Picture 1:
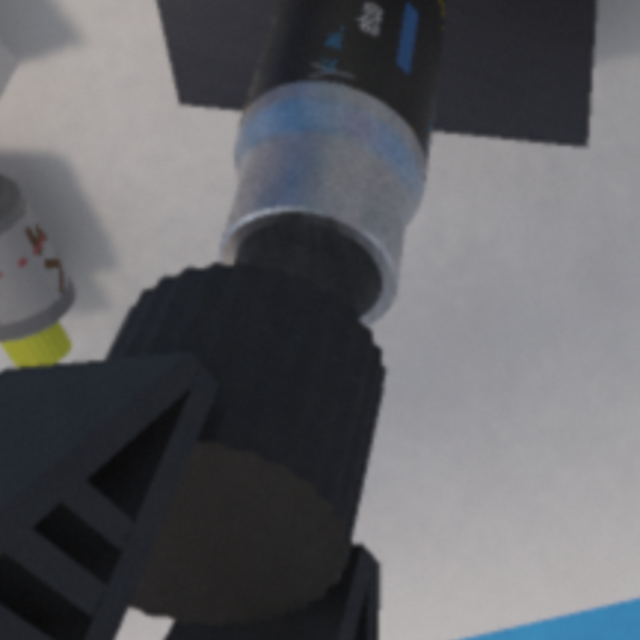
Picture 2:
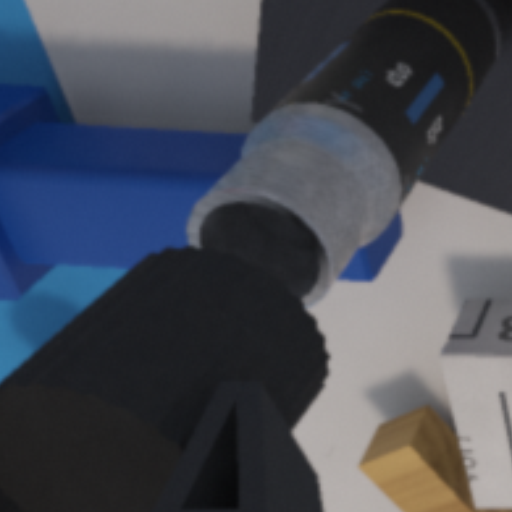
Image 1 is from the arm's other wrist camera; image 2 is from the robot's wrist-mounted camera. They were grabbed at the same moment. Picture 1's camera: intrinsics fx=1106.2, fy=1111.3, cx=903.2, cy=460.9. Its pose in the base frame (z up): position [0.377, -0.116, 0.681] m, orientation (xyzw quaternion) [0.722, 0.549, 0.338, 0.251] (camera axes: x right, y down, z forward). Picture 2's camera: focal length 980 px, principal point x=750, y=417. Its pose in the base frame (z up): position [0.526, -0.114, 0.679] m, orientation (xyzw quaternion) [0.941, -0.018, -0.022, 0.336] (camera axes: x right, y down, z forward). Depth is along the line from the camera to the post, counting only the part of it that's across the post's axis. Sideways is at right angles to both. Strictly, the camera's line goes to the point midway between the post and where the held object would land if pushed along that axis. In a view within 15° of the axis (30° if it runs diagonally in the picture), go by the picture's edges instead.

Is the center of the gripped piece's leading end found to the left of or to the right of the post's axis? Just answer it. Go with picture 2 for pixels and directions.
Right
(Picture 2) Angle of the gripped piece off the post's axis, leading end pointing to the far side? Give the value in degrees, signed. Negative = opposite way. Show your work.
Leading end at x=229, y=334
20 mm back along its center line: x=137, y=435
If it were straight, that would be at x=150, y=435
The difference has a component of 7.4 px to the far side
At about 5.99 px/mm, that's 7.4 / 5.99 = 1.2 mm
Its back end leans asin(1.2 / 20) = 3° that way, so its leading end points to the near side
Answer: -3
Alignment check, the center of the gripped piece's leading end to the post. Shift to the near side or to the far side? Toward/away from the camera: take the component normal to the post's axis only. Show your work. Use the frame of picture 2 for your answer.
Picture 2: leading end at x=229, y=334, post at x=260, y=254
Picture 1: leading end at x=260, y=360, post at x=310, y=276
Let g be the gap along the axis, d the offset away from picture 2's camera, and s the offset to the right in picture 2
s ≈ 3.1 mm
In picture 2 it looks 10.5 mm out along the axis: 0.64 g + 0.76 d - 0.01 s = 10.5
In picture 1 it looks -3.1 mm across the axis (right is positive): -0.99 d - 0.16 s = -3.1
Solving: g = 13.3 mm, d = 2.6 mm
Answer: Near side
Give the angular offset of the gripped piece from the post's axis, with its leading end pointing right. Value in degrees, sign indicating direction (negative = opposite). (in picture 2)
+3
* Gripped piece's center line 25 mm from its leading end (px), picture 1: x=204, y=521
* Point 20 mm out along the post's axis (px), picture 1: x=285, y=392
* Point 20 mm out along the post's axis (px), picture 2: x=190, y=338
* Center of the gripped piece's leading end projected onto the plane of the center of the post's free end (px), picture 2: x=271, y=280
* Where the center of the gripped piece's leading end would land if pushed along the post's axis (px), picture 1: x=277, y=286
